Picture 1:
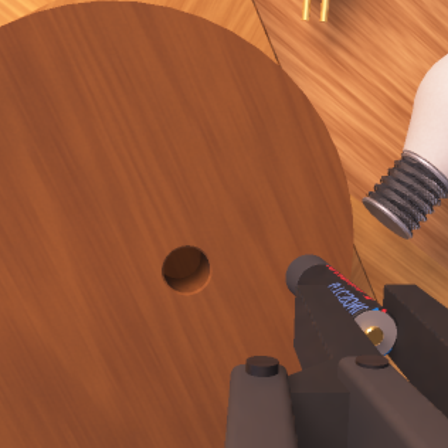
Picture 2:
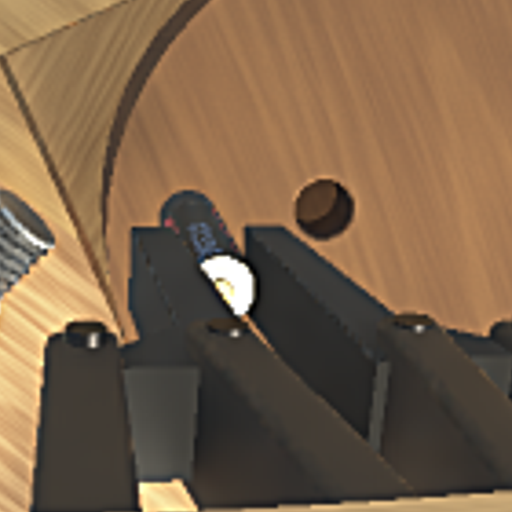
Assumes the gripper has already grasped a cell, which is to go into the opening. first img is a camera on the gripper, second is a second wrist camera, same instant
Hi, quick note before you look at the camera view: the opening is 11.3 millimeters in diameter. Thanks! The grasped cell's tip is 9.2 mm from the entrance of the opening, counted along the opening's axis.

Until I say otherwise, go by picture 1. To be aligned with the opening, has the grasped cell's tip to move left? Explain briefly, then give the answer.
Tip at [307, 276], opening at [187, 270]
Gap along the axis ≈ 9.2 mm
Pushed straight in, it lands at [296, 266]
Its miss has a component of 109.6 px right
Scale that way ≈ 4.11 px/mm
Offset = 109.6 / 4.11 = 26.7 mm
=> yes
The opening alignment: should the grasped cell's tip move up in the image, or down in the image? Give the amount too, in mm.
down, 0.2 mm
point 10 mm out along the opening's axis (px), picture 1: [193, 281]
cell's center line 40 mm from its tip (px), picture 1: [364, 328]
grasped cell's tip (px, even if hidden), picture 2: [187, 218]
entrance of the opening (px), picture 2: [323, 209]
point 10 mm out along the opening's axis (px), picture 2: [335, 221]
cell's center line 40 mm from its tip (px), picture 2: [216, 282]
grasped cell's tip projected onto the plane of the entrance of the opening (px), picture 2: [182, 207]
